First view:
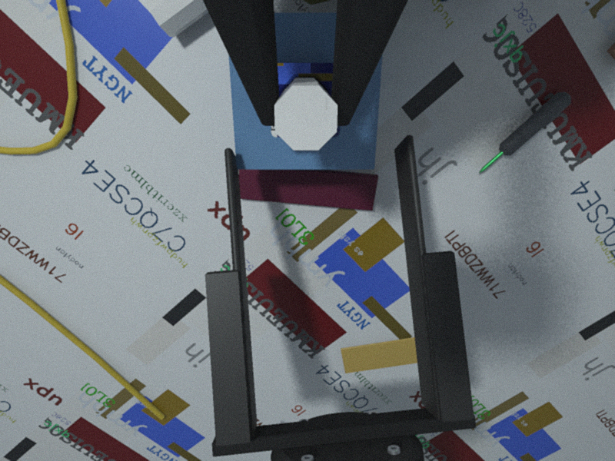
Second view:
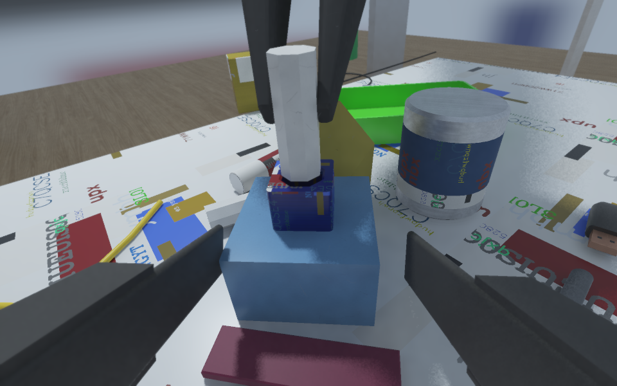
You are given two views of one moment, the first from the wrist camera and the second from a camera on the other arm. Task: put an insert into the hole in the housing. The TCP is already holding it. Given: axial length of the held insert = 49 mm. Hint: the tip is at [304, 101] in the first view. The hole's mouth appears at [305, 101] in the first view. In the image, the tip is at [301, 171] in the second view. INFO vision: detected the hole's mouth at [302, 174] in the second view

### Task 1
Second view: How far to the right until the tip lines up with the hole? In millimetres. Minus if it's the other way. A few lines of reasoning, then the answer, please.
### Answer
Tip at [301, 171], hole at [302, 174]
Gap along the axis ≈ 1.5 mm
Pushed straight in, it lands at [301, 174]
Its miss has a component of 0.5 px to the left
Scale that way ≈ 2.27 px/mm
Offset = 0.5 / 2.27 = 0.2 mm
Final answer: 0.2
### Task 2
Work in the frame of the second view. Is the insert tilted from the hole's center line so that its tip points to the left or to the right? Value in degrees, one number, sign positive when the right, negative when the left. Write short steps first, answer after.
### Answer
Tip at [301, 171]
30 mm back along its center line: [295, 103]
If it were straight, that would be at [295, 103]
The difference has a component of 0.5 px to the right
At about 2.61 px/mm, that's 0.5 / 2.61 = 0.2 mm
Its tail end leans asin(0.2 / 30) = 0° that way
Final answer: 0
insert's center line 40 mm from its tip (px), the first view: [305, 114]
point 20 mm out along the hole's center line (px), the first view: [305, 107]
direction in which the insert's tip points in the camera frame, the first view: [-0.01, -0.40, 0.92]
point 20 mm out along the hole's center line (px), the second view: [298, 131]
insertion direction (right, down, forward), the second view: [0.06, 0.83, 0.56]
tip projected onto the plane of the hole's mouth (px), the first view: [304, 101]
